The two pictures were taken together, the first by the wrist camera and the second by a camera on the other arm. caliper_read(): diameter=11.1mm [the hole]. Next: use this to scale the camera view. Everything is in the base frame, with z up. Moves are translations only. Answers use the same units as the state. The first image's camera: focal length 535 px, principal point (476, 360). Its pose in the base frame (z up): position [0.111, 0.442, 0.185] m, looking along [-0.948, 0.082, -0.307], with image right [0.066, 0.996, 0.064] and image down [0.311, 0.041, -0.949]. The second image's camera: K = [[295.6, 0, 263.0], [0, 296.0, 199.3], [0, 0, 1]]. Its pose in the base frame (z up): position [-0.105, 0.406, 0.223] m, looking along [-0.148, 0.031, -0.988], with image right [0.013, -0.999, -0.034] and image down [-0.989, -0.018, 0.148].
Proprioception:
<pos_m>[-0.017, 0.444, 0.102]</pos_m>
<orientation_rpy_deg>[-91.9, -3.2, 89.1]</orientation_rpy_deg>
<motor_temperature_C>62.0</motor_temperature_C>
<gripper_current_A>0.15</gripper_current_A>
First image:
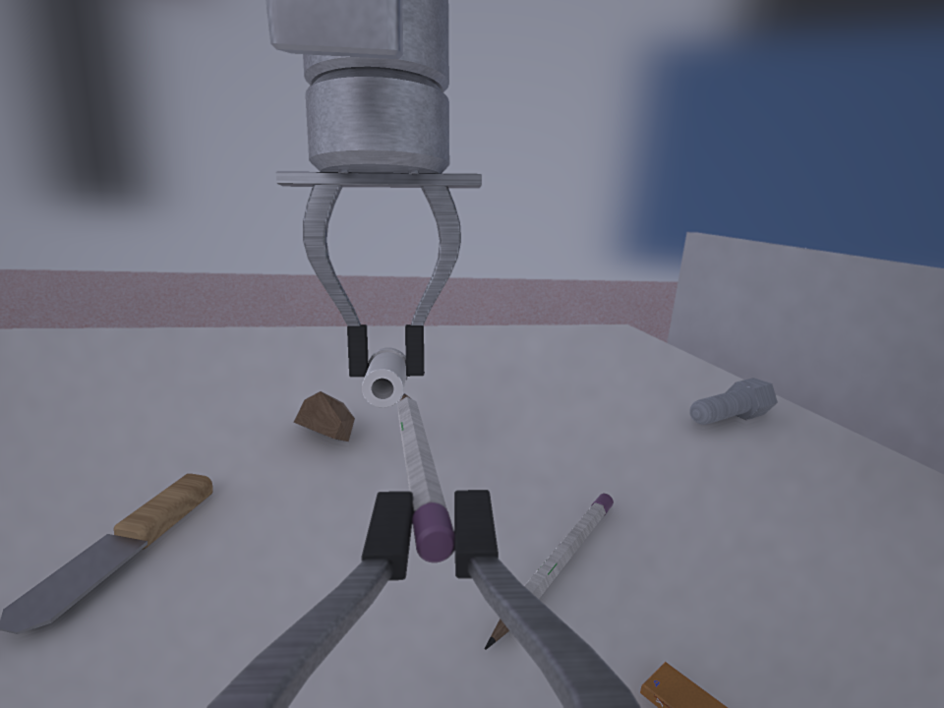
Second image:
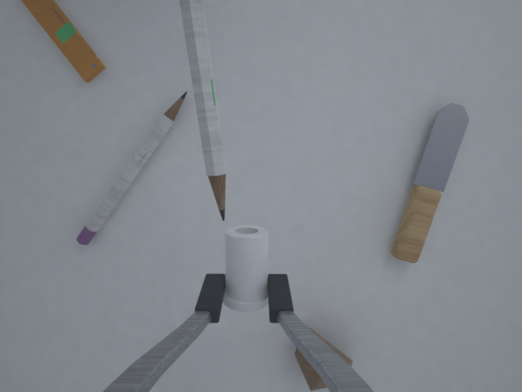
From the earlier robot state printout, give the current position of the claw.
[-0.017, 0.444, 0.102]
